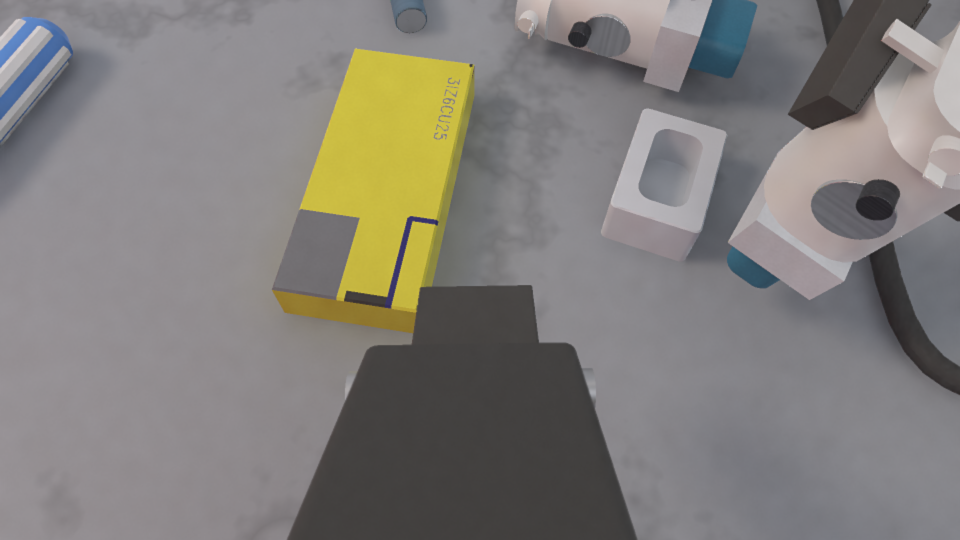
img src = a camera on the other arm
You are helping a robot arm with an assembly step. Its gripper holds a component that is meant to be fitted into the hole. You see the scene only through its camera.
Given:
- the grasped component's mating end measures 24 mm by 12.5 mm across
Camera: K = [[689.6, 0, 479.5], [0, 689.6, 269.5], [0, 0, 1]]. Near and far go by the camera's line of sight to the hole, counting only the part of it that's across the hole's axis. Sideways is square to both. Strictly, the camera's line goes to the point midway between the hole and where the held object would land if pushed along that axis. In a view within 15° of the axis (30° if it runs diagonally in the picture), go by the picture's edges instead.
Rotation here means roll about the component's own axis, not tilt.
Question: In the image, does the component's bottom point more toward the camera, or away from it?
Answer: away

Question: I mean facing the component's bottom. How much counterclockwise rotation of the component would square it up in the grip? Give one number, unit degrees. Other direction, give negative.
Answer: -3

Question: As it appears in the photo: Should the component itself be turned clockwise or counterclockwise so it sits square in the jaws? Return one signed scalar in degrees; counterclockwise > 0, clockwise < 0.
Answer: 3
